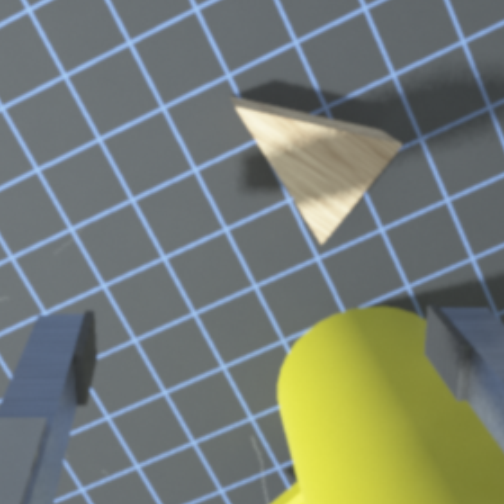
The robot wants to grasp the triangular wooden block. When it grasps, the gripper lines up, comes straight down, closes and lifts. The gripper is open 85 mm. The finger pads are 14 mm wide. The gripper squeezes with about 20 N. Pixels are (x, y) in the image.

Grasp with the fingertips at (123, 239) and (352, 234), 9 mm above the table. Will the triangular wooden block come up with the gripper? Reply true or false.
false
